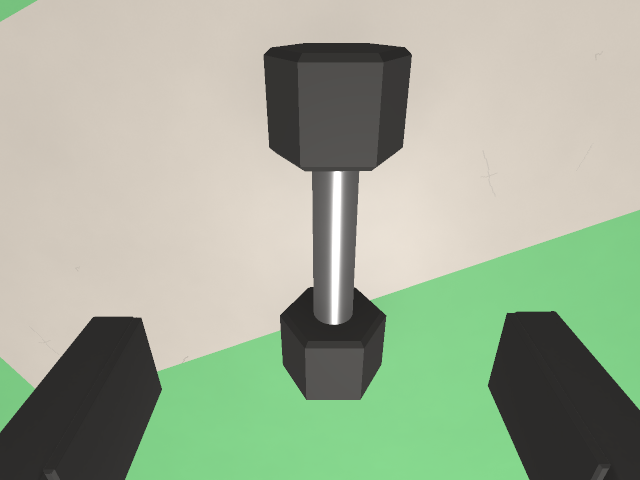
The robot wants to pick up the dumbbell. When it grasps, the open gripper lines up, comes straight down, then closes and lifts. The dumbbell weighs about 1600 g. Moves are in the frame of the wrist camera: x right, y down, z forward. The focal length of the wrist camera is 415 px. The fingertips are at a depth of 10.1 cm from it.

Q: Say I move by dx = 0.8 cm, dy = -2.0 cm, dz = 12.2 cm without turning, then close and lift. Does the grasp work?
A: No.
